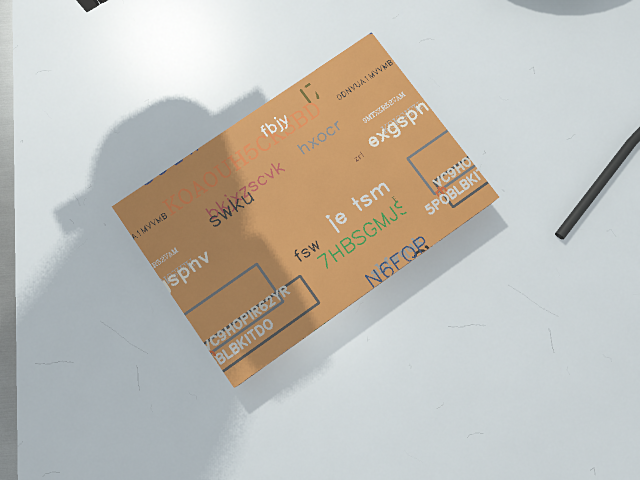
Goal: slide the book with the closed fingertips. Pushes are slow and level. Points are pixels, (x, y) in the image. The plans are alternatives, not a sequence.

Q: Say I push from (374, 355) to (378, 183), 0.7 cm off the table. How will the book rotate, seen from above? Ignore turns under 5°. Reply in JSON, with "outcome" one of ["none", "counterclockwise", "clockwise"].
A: {"outcome": "counterclockwise"}

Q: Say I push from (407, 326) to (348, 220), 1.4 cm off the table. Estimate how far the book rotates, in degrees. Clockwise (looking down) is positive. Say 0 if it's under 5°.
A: -6

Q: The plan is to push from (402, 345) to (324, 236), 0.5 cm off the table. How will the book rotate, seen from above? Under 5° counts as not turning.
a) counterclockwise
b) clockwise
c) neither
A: c

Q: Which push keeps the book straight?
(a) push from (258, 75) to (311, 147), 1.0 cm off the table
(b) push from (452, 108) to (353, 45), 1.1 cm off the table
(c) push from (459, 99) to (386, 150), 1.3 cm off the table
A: (c)

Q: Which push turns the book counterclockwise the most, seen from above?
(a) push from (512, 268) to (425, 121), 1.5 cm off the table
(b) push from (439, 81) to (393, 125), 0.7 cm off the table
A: (a)

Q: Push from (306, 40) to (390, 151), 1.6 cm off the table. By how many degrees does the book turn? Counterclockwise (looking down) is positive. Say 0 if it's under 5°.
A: -30

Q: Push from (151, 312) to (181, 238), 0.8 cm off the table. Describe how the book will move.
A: It slides, and turns clockwise by about 15° (seen from above).

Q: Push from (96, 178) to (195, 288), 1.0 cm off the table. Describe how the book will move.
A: It slides, and turns counterclockwise by about 30° (seen from above).

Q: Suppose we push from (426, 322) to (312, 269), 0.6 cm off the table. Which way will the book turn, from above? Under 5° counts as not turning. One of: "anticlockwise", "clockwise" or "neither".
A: clockwise

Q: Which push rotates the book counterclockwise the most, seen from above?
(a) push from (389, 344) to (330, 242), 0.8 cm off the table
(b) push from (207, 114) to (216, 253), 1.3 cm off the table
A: (b)
